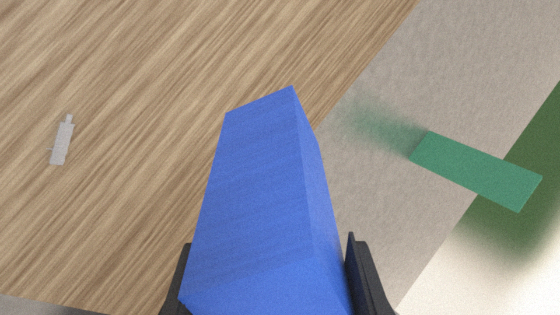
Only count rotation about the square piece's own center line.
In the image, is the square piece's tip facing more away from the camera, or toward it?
Away
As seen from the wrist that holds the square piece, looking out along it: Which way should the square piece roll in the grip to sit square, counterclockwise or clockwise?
Clockwise
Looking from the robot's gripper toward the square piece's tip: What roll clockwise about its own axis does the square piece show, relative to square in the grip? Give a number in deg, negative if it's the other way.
-24
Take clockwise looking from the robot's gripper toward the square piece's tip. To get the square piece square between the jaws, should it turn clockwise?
Yes
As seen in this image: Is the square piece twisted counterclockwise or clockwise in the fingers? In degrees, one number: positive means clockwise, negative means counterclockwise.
-24
